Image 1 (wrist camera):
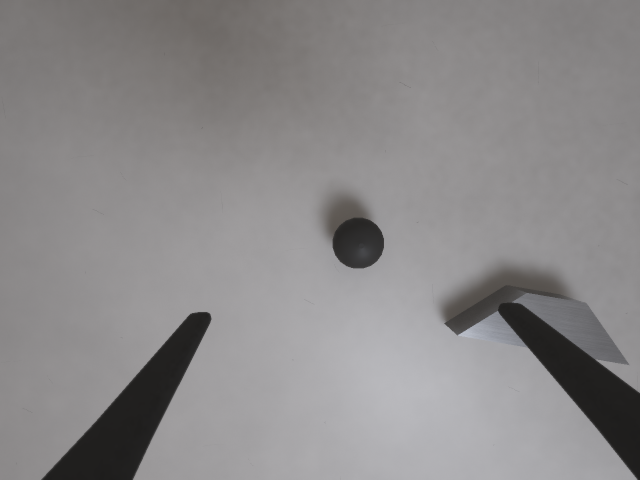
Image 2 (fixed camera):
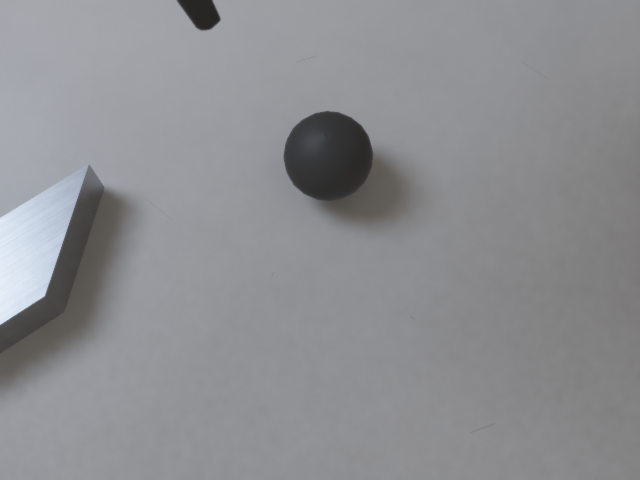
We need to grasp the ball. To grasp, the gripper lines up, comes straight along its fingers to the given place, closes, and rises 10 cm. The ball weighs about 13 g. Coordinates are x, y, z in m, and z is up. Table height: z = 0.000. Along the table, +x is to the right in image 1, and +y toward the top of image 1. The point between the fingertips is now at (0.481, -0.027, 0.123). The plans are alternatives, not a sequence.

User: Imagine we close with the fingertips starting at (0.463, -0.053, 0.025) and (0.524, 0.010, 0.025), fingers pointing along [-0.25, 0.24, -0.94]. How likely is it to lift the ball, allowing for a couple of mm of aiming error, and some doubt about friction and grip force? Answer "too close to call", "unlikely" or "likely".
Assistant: too close to call

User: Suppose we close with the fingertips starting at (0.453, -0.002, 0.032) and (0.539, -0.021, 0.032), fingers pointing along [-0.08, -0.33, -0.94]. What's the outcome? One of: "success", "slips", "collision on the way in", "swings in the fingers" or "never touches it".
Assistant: slips

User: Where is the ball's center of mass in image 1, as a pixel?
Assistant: (358, 243)

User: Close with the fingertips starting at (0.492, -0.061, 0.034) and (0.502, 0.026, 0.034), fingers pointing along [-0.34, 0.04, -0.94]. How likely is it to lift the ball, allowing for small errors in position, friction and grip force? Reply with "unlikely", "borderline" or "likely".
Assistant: unlikely

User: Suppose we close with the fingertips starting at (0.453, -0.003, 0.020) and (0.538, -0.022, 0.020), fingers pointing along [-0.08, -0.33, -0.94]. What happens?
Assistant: It's held firmly, and lifts cleanly.

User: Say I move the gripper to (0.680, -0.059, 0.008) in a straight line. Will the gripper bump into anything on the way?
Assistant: Yes
